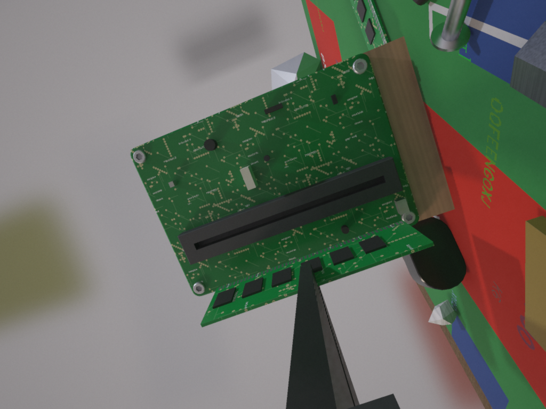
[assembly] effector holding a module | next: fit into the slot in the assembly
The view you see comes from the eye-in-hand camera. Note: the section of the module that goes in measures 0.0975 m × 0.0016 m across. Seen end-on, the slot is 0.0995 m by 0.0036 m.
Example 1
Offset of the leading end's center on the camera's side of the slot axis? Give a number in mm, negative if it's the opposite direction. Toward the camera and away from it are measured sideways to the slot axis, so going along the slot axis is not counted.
-21
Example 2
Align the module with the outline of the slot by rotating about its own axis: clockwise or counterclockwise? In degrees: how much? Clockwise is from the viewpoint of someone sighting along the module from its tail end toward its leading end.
clockwise, 1°
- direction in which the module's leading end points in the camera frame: [0.04, -0.20, 0.98]
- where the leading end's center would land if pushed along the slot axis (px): (307, 254)
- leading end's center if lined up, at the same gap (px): (285, 215)
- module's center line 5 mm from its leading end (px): (307, 260)
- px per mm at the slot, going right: 2.0
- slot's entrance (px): (285, 214)
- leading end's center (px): (307, 256)
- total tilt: 2°
